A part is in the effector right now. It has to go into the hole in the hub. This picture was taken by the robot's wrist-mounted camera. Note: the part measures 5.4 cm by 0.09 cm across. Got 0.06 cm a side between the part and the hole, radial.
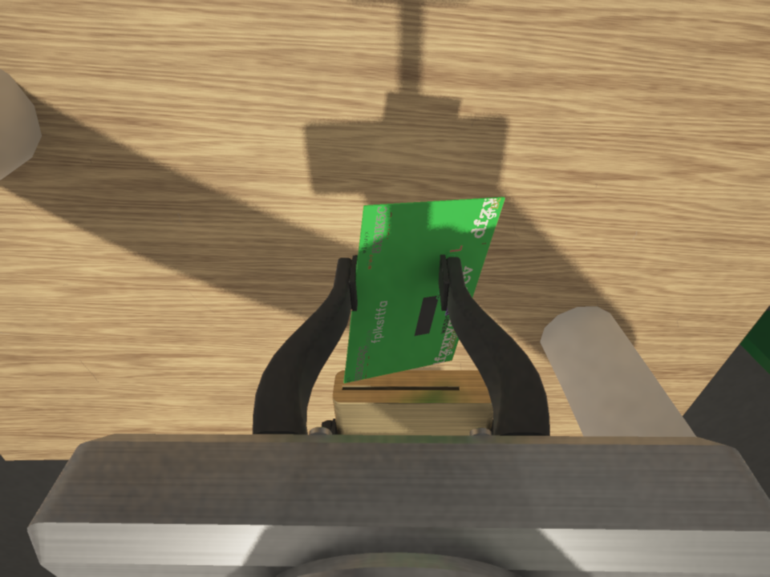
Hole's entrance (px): (400, 388)
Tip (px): (400, 371)
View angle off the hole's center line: 40°
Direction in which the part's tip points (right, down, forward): [-0.13, 0.79, 0.61]
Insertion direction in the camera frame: [0.02, 0.79, 0.61]
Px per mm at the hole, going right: 2.1
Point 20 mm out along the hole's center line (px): (400, 358)
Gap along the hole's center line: 11.2 mm
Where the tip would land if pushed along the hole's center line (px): (400, 387)
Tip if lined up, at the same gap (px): (400, 372)
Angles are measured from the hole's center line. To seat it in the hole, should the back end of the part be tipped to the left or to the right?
left
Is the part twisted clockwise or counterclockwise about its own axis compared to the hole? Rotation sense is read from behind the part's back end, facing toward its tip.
Counterclockwise
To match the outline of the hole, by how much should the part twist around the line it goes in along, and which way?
Clockwise, 23°.
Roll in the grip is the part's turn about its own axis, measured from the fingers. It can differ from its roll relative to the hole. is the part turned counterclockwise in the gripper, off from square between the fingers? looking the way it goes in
yes
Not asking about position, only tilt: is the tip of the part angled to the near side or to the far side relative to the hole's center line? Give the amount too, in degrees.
0°
